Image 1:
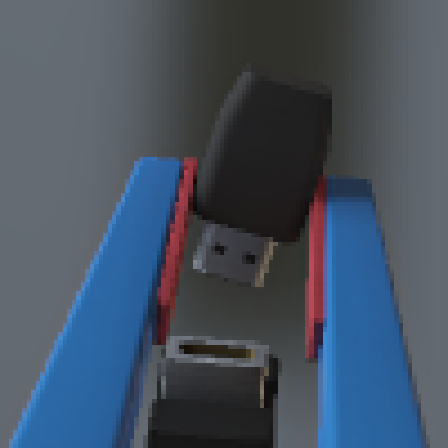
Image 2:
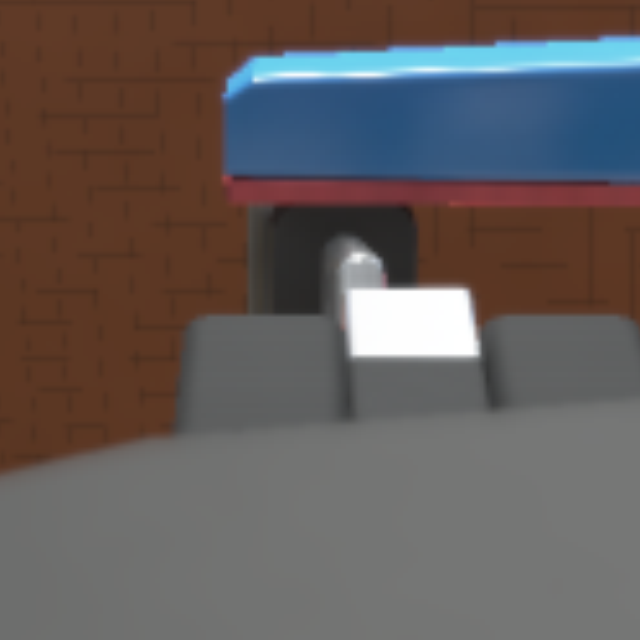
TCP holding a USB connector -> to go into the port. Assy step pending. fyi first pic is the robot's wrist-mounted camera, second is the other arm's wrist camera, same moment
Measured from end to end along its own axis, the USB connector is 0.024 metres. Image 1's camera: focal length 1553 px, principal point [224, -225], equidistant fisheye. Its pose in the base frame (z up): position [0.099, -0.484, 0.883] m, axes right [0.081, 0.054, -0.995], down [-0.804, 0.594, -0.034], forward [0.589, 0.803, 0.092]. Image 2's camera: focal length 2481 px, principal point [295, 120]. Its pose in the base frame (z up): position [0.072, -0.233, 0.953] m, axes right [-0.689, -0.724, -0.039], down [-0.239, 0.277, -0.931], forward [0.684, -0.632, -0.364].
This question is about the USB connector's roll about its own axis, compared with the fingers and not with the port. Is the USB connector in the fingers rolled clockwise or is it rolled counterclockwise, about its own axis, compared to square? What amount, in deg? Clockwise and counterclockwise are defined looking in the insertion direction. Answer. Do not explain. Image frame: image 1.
0.7° counterclockwise

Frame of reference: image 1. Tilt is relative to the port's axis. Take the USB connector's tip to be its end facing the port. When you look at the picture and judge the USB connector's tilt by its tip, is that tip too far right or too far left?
The tip is too far left.

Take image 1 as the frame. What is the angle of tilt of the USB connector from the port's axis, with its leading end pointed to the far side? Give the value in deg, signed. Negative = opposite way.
-6.7

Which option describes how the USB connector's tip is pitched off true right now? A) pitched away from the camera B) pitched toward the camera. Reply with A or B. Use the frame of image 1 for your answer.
B

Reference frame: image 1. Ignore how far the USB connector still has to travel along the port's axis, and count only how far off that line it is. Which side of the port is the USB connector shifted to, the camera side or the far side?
The far side, 2 mm.

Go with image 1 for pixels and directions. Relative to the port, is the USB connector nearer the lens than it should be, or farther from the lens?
Farther
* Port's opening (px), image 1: [216, 351]
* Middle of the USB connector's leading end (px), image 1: [226, 276]
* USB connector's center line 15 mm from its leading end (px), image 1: [265, 157]
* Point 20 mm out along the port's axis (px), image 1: [232, 196]
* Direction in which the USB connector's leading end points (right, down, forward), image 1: [-0.29, 0.96, 0.02]
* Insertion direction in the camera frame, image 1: [-0.09, 0.99, 0.13]
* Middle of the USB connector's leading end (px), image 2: [363, 334]
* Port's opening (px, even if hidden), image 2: [405, 404]
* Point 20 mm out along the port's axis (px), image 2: [390, 255]
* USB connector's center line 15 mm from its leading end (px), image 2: [325, 285]
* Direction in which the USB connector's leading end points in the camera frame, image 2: [0.12, 0.10, -0.99]
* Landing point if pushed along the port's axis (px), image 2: [368, 408]
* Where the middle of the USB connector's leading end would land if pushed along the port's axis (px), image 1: [219, 344]

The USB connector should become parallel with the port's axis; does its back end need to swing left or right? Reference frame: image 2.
Right

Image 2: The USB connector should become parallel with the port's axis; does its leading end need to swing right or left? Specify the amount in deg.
7.7° left
